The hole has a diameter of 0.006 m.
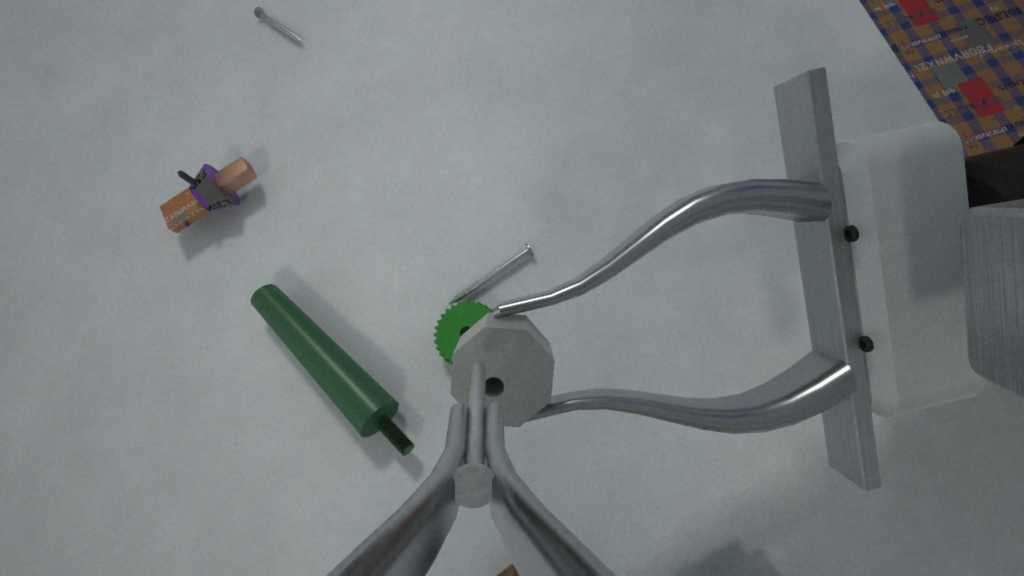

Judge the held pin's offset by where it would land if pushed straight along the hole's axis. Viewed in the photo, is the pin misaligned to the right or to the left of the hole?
Left

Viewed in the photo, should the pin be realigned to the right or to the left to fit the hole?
Right

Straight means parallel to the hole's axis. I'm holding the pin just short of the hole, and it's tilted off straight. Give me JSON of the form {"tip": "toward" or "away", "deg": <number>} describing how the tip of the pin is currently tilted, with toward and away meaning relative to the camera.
{"tip": "toward", "deg": 5}

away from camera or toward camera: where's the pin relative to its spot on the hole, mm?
toward camera, 8.3 mm

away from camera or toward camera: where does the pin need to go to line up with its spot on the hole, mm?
away from camera, 8.3 mm

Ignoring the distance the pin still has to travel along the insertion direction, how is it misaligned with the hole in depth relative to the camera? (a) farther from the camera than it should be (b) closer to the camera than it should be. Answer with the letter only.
b

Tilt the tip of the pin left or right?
Right
